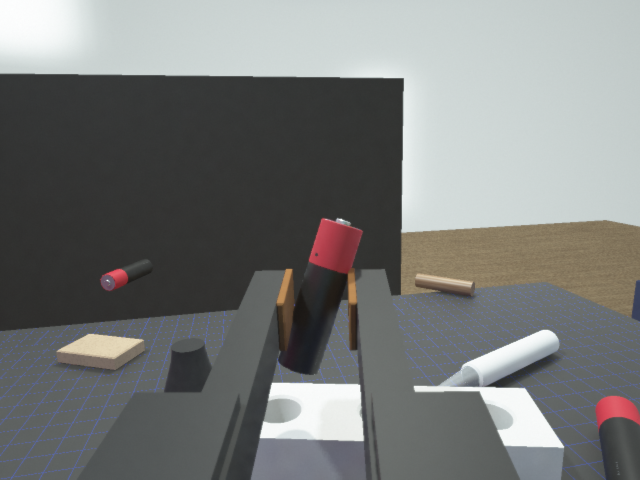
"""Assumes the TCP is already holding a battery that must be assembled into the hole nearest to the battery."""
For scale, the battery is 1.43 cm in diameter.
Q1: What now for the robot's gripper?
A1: Swing the battery's tail end 20° left and 9° closer to the camera, pivoting on its bottom. Shift the battery 7.1 mm left and 9.1 mm farther from the camera. Then guide it straight in.
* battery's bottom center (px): [298, 366]
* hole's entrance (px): [279, 408]
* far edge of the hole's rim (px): [279, 396]
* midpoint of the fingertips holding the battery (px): [320, 289]
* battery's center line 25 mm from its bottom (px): [320, 295]
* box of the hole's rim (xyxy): [256, 396, 301, 421]
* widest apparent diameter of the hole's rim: 45 px
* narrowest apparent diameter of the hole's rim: 25 px
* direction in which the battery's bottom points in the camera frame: [-0.30, 0.95, 0.02]
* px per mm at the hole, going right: 2.8
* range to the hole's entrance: 17.2 cm
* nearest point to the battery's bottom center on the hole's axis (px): [276, 355]
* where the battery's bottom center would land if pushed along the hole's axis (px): [300, 421]
